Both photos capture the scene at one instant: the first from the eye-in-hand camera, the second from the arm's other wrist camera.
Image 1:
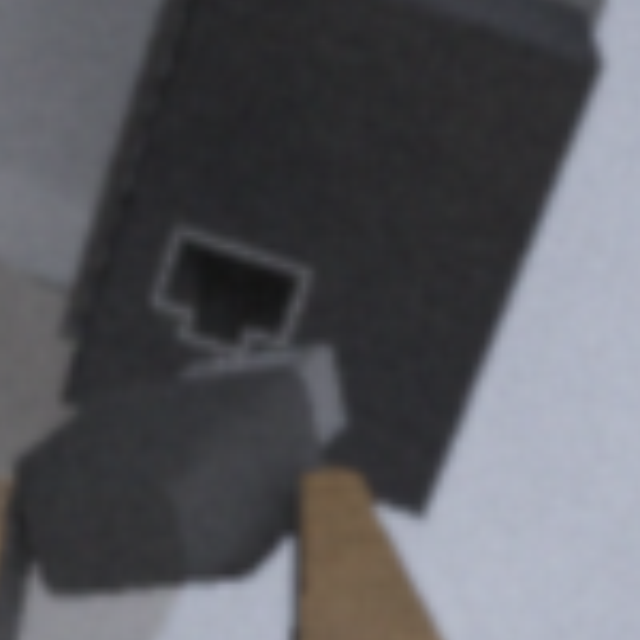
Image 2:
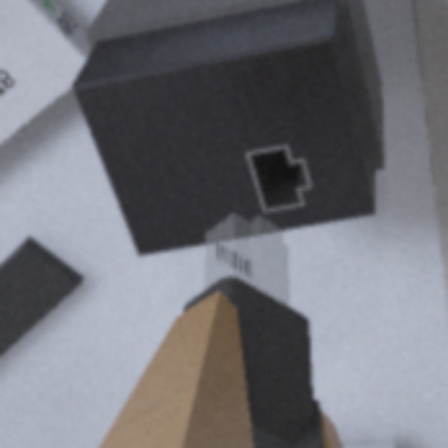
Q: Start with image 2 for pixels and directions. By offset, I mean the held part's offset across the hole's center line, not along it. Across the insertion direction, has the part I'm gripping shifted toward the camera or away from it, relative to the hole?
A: It has shifted toward the camera.

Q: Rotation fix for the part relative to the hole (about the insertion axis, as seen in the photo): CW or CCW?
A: CW

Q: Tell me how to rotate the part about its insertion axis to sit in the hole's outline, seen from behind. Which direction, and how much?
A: Clockwise, 32 degrees

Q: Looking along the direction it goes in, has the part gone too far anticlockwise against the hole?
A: Yes

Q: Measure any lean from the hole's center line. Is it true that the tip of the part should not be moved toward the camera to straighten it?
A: Yes

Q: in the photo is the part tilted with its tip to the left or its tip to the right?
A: left

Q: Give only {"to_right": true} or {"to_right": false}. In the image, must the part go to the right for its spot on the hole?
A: {"to_right": true}

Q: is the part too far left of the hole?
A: yes

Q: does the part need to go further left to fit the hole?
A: no
